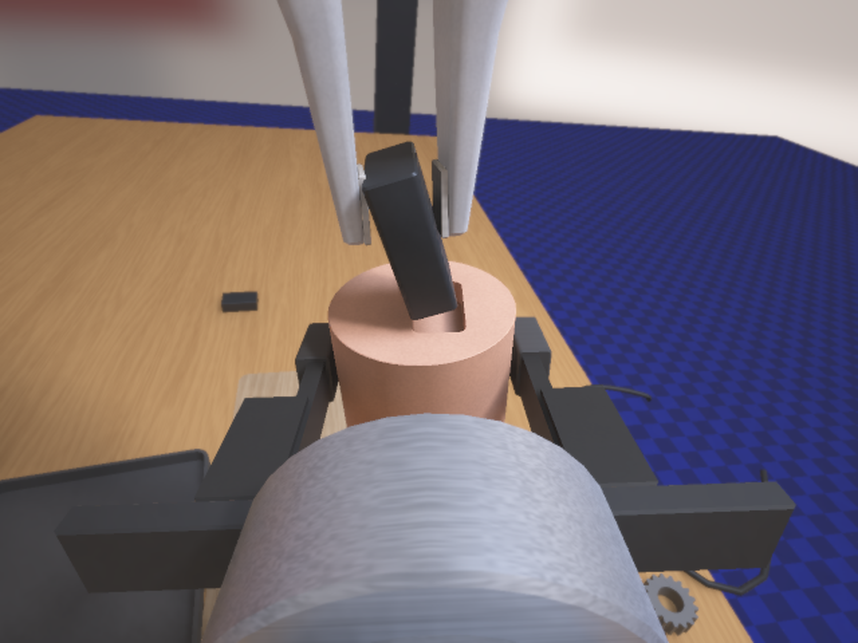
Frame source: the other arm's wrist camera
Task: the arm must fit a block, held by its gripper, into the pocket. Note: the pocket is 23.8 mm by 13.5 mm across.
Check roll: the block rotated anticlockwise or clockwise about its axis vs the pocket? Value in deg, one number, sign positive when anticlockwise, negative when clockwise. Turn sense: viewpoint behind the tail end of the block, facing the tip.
4
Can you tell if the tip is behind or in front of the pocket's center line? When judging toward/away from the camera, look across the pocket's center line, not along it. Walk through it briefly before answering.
Tip at (431, 291), pocket at (438, 305)
Gap along the axis ≈ 5.3 mm
Pushed straight in, it lands at (431, 308)
Its miss has a component of 3.2 px toward the viewer
Scale that way ≈ 2.15 px/mm
Offset = 3.2 / 2.15 = 1.5 mm
=> in front
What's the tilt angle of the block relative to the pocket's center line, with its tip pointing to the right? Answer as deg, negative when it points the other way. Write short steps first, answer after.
Tip at (431, 291)
30 mm back along its center line: (395, 181)
If it were straight, that would be at (428, 175)
The difference has a component of 33.9 px to the left
At about 4.58 px/mm, that's 33.9 / 4.58 = 7.4 mm
Its tail end leans asin(7.4 / 30) = 14° that way, so its tip points to the right
=> 14
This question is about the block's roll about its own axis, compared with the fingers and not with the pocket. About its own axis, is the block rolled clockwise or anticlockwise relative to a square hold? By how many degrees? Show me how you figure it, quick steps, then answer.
Across its tip, its midline runs from (411, 296) to (451, 285)
Square in the fingers, that would run from (411, 298) to (451, 284)
So it's rolled about 7° clockwise
=> clockwise, 7 deg
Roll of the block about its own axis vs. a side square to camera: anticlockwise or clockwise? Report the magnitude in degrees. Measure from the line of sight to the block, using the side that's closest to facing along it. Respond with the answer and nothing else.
clockwise, 6 deg
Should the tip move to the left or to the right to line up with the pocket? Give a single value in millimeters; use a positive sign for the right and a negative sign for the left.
1.7
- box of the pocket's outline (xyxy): [411, 281, 466, 333]
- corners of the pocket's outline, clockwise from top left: (413, 282), (461, 281), (466, 332), (411, 333)
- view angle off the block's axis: 57 deg
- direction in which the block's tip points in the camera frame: [0.27, 0.76, 0.59]
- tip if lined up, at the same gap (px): (438, 288)
